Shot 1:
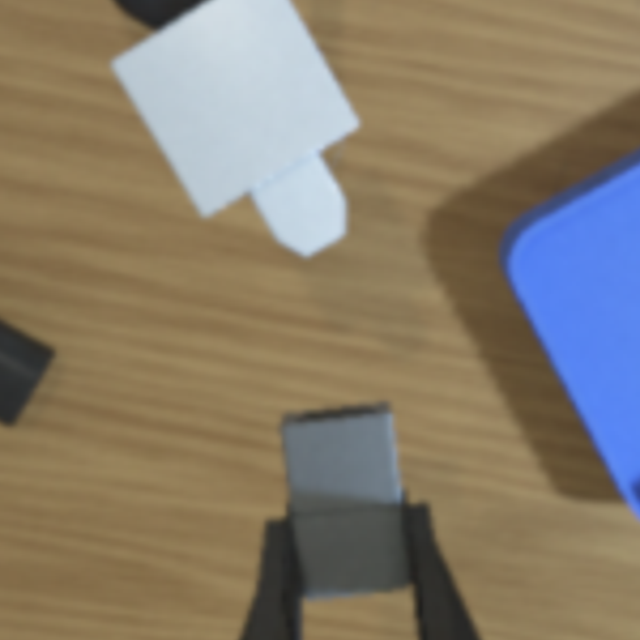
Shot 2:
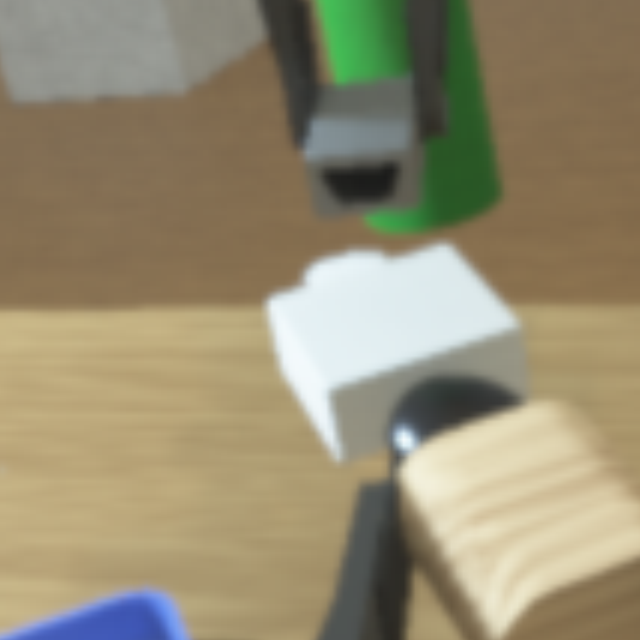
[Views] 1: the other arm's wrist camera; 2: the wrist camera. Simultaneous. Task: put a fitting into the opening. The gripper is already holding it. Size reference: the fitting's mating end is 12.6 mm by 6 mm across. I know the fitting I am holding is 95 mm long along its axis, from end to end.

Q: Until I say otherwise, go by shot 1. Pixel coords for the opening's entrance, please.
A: (336, 413)
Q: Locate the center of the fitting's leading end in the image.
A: (325, 244)
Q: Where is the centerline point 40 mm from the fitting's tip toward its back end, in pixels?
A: (196, 25)
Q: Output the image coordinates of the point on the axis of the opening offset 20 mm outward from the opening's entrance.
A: (321, 295)
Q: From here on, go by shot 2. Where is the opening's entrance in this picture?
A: (362, 184)
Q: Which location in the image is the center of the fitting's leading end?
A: (338, 268)
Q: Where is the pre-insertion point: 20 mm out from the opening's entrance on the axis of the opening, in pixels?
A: (353, 244)
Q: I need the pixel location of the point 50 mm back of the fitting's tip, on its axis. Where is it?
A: (456, 427)
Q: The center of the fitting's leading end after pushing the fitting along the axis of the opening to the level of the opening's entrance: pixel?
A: (352, 182)
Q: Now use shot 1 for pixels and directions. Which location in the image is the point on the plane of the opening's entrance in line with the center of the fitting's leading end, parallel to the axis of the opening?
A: (345, 413)
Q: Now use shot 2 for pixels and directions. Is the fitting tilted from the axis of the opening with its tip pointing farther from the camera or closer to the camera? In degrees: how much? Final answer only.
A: Farther, 9 degrees
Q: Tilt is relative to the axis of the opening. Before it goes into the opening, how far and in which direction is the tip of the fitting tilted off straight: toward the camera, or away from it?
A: 9° away from the camera
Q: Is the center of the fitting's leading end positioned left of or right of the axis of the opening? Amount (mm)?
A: Left, 1.8 mm
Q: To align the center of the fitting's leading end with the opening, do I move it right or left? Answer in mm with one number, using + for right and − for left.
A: 1.8
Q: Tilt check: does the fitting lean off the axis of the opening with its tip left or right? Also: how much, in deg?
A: Left, 22 degrees
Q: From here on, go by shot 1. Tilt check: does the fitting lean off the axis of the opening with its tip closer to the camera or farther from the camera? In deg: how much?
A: Farther, 1 degree
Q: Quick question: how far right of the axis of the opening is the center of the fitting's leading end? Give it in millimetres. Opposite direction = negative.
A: 1.6
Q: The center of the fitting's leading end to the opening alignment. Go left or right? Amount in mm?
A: Left, 1.6 mm
